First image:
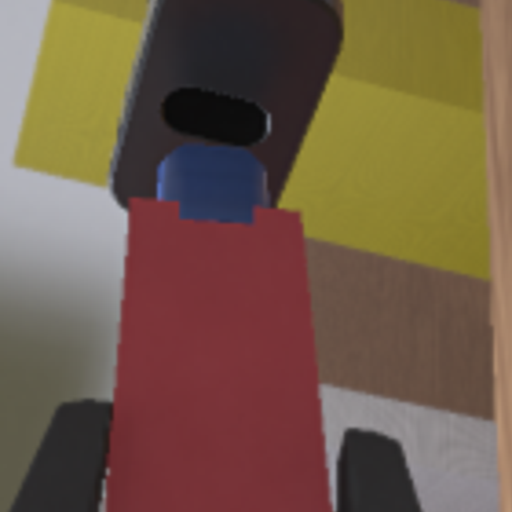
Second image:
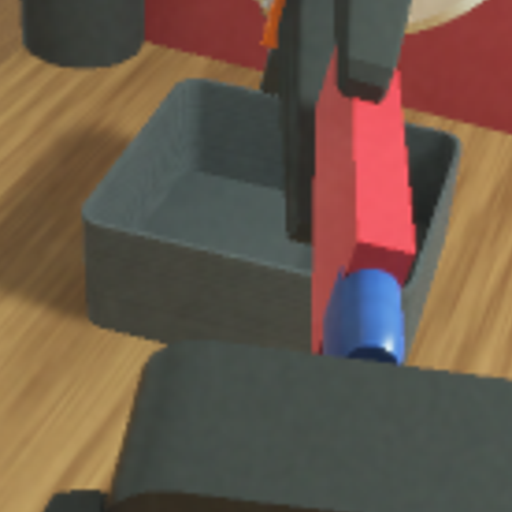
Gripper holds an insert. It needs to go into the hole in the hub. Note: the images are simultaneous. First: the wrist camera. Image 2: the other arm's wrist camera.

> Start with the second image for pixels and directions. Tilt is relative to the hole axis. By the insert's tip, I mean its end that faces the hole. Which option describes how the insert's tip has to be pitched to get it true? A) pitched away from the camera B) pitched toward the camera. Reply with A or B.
A
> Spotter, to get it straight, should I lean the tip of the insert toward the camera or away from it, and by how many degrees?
Away from the camera, 3°
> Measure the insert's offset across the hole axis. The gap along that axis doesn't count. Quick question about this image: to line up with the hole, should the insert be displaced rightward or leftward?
It should be displaced leftward.
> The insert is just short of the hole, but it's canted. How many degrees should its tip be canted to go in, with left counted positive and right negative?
+4°
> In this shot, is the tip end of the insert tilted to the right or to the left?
It's tilted to the right.
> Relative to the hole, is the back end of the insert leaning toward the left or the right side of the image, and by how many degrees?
Toward the left side, 4 degrees
